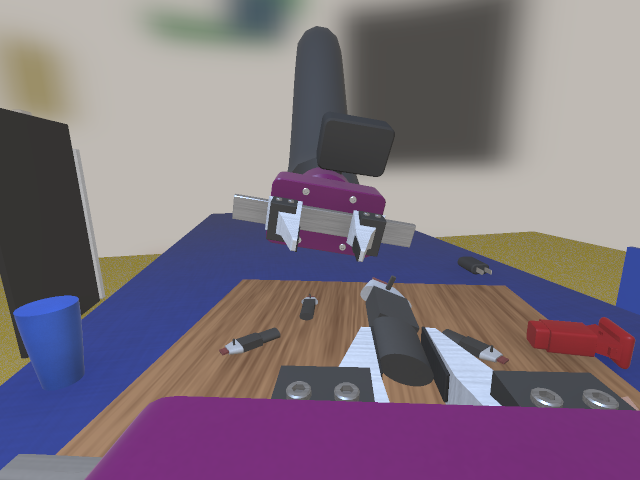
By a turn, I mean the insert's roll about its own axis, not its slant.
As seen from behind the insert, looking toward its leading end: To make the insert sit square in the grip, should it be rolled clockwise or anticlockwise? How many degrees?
23 degrees anticlockwise
